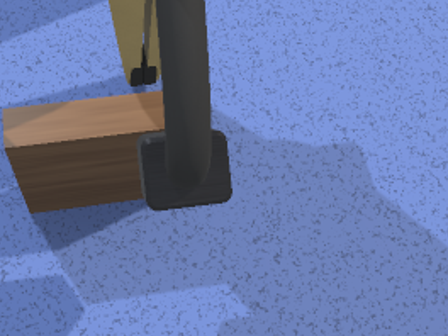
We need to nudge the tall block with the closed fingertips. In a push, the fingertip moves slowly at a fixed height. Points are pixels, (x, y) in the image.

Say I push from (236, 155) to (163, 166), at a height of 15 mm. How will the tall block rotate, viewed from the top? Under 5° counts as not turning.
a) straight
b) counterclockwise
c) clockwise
a
